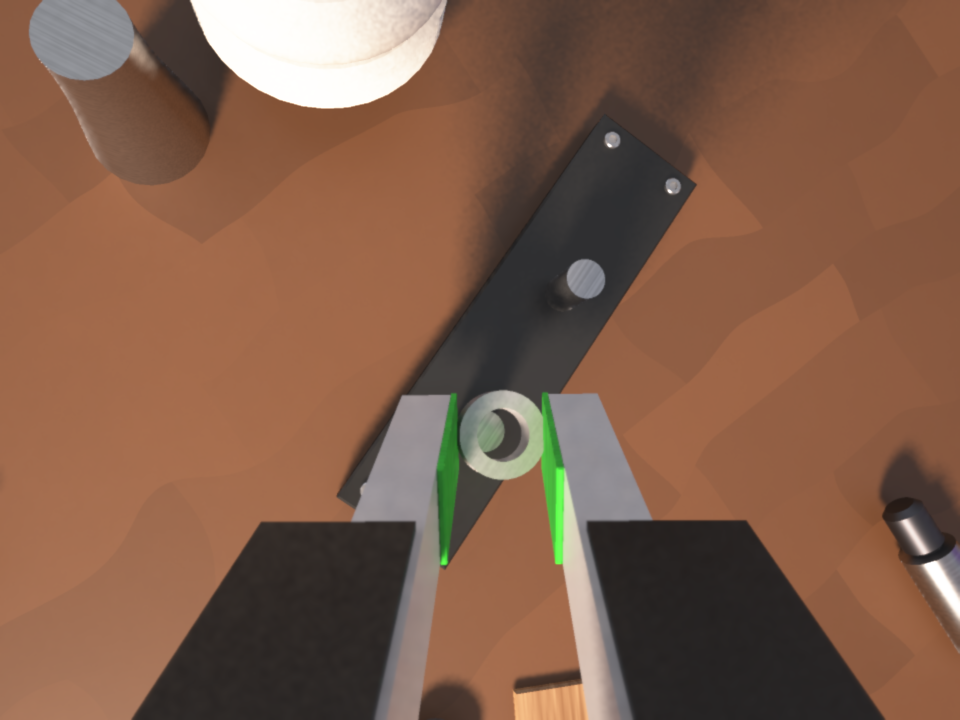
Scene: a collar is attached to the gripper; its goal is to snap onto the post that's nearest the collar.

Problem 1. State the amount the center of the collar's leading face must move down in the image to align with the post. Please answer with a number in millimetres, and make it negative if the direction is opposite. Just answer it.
-0.4
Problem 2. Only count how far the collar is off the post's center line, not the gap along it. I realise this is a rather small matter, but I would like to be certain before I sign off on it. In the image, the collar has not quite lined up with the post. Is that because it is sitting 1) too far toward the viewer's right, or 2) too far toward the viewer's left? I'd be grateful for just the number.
1
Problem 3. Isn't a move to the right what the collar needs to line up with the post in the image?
No
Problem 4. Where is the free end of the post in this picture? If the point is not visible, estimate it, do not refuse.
(484, 431)
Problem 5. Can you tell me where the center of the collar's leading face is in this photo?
(496, 433)
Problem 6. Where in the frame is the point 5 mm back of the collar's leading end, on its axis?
(501, 434)
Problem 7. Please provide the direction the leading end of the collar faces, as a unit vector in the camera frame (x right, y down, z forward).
[-0.17, 0.07, 0.98]
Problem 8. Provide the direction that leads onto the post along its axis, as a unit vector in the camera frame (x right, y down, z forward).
[-0.17, 0.09, 0.98]
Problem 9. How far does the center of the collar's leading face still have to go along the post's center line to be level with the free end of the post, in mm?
Unclear when looking along the axis: probably 0 to 14 mm. A side view would help.
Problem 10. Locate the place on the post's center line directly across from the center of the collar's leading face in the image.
(490, 431)
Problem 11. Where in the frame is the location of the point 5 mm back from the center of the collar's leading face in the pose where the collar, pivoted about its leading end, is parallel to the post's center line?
(501, 434)
